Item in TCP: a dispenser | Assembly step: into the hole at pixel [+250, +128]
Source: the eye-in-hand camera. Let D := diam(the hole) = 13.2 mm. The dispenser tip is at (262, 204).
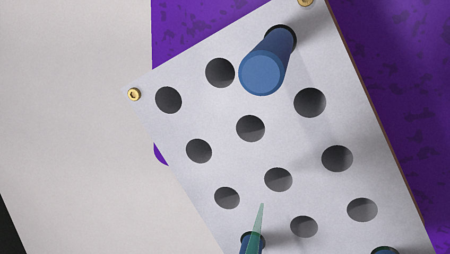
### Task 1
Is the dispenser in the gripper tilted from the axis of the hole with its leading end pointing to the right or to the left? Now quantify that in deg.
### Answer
Right, 0.1 deg
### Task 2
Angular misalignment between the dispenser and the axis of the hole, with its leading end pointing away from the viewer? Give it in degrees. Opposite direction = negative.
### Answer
0.2
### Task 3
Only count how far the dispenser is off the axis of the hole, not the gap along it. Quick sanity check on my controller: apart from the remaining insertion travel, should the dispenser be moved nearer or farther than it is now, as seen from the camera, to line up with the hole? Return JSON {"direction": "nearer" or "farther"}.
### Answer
{"direction": "nearer"}
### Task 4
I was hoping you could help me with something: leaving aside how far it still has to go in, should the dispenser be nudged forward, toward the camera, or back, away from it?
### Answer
forward
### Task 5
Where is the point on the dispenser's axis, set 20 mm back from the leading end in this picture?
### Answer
(255, 237)
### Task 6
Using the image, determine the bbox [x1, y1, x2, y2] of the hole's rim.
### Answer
[235, 114, 265, 142]
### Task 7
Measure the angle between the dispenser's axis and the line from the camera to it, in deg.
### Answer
35.1 deg
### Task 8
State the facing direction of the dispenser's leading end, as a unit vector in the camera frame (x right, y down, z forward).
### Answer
[0.23, -0.36, 0.91]
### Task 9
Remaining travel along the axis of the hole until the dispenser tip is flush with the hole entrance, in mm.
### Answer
24.8 mm
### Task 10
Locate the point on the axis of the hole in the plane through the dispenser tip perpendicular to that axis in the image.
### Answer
(240, 152)
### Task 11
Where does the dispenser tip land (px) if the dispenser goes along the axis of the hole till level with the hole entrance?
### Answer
(268, 173)
